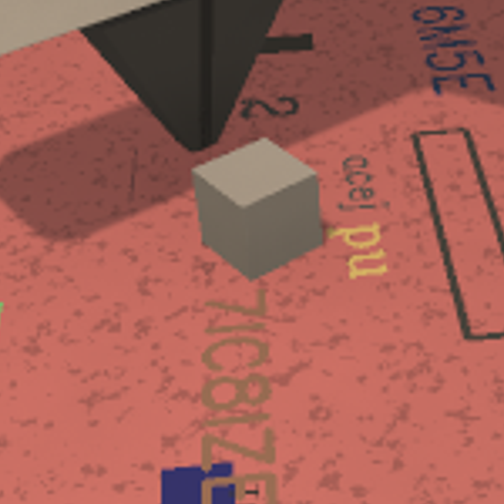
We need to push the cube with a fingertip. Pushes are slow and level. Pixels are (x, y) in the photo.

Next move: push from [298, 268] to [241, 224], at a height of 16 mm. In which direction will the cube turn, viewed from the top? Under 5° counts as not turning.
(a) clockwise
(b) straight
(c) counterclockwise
a
